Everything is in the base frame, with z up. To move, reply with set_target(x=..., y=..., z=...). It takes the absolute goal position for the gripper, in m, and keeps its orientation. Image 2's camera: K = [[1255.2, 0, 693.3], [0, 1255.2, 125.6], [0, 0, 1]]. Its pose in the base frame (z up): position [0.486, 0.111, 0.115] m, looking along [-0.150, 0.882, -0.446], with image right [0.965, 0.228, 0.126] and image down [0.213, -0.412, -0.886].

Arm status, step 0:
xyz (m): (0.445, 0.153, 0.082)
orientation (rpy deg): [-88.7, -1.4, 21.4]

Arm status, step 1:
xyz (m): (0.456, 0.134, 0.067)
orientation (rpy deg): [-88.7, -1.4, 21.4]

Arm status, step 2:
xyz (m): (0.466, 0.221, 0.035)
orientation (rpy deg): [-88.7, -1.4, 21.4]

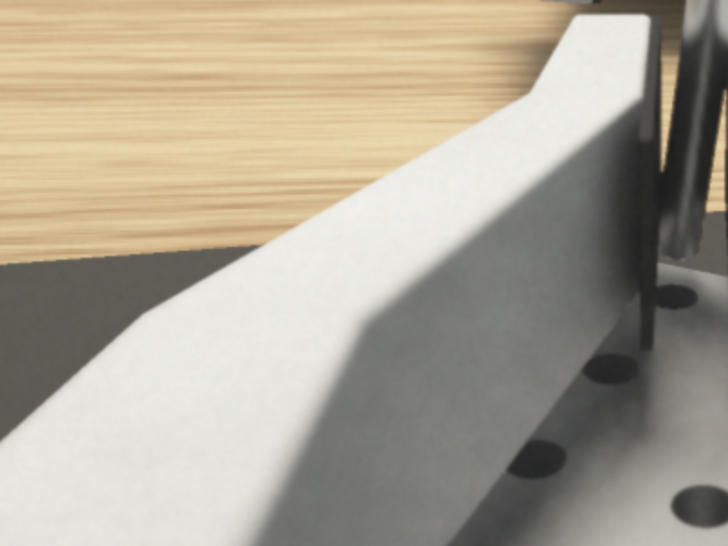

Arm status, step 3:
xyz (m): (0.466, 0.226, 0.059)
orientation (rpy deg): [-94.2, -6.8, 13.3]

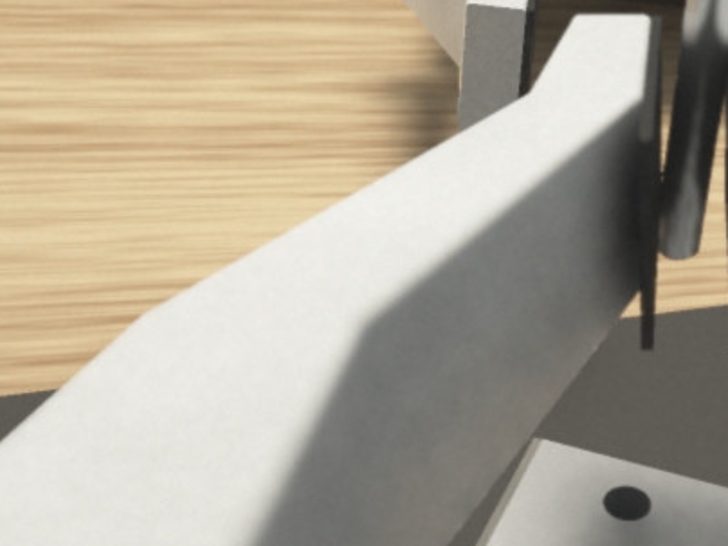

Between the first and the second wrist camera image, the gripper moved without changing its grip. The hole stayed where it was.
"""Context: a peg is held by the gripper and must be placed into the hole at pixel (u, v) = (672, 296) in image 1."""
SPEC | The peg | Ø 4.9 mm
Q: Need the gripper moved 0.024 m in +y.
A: set_target(x=0.466, y=0.250, z=0.059)

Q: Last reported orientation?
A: [-94.2, -6.8, 13.3]
